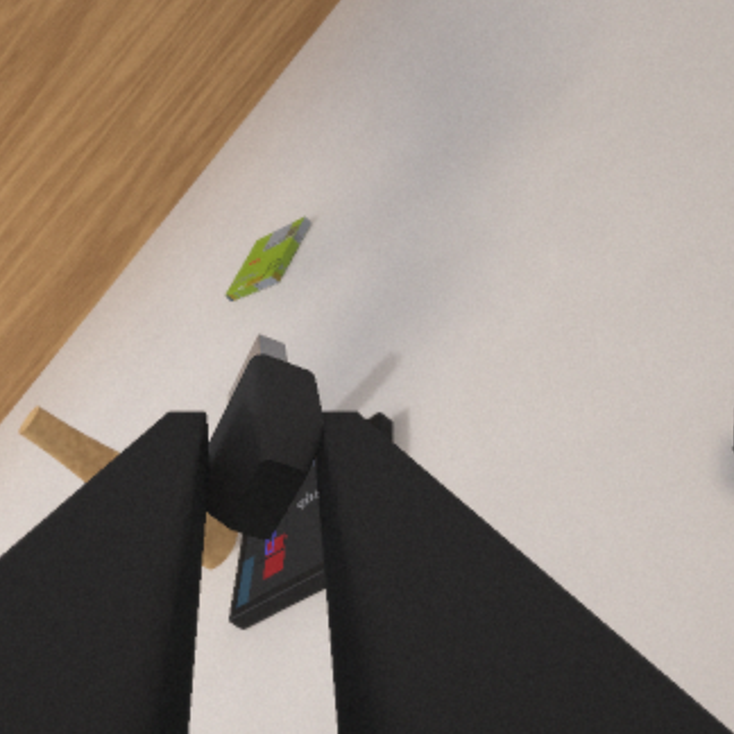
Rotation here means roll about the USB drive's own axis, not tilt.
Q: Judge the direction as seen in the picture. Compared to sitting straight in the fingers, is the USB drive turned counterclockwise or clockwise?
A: clockwise
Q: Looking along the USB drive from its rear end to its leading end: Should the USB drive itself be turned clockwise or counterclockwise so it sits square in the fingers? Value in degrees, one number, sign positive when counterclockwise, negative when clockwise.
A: 24
